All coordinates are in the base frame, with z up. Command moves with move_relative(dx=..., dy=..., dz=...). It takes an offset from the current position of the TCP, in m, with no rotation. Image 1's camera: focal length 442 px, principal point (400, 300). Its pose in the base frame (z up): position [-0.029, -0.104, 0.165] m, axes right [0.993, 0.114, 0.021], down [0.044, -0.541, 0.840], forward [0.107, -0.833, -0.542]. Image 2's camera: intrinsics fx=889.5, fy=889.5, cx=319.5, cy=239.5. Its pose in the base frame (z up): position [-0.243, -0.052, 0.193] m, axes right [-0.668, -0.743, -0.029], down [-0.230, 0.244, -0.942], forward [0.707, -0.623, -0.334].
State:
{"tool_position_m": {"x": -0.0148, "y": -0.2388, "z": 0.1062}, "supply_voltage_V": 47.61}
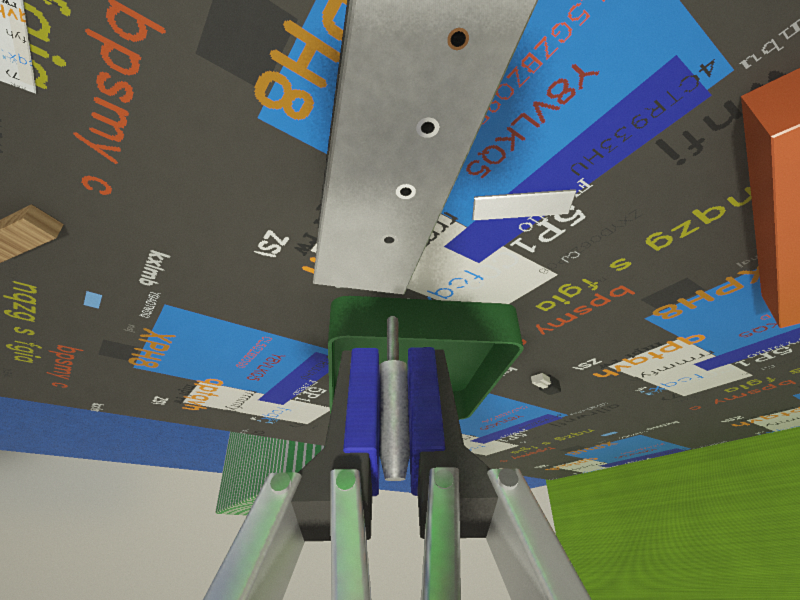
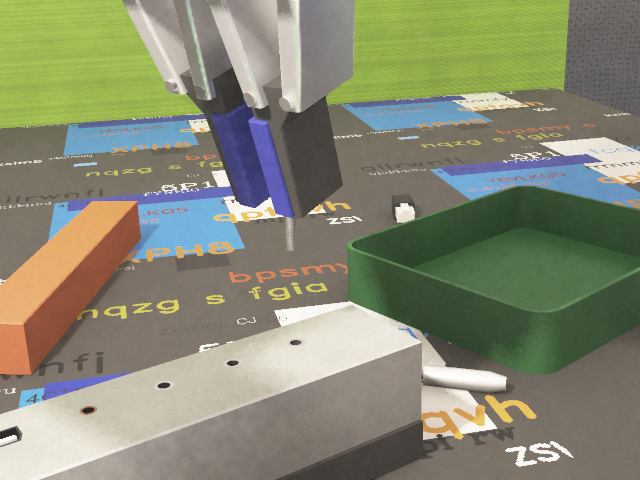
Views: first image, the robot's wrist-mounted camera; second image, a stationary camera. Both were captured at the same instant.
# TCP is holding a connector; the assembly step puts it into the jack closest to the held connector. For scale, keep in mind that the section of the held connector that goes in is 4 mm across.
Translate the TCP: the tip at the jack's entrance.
move_relative(dx=-0.0009, dy=0.0002, dz=-0.0358)
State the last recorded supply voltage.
47.61 V
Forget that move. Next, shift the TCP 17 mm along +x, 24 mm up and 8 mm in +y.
move_relative(dx=0.0170, dy=0.0080, dz=0.0240)
